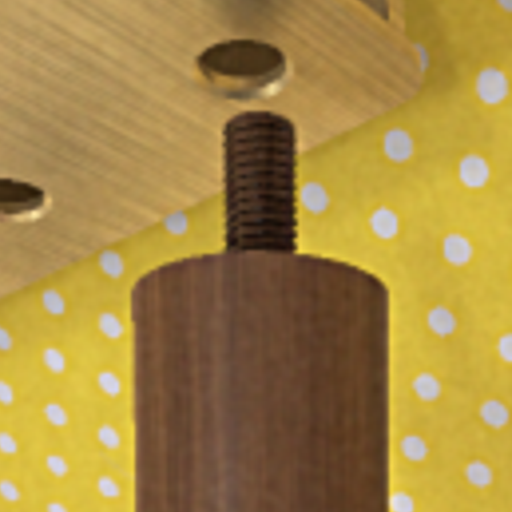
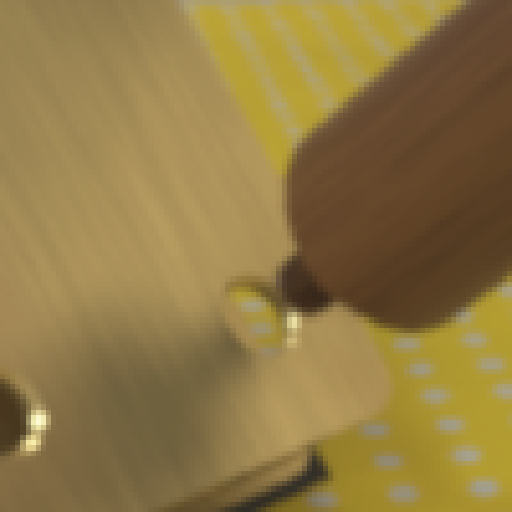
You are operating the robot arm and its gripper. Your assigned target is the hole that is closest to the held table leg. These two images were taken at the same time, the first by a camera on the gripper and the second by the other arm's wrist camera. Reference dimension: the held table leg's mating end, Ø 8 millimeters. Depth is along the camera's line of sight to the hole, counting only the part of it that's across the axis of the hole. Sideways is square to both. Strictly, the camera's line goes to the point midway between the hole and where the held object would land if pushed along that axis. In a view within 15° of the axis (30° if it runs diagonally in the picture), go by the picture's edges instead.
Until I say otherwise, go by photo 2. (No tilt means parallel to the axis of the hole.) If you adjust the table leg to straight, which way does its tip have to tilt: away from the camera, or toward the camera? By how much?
Toward the camera, 5.1 degrees

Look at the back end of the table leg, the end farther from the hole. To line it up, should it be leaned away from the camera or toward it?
Away

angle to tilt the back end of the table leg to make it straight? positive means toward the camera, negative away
-5.1°

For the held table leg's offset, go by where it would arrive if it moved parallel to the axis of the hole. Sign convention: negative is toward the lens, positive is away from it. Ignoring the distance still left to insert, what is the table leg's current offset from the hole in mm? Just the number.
2

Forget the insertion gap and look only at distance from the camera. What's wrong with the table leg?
Too far from the camera.
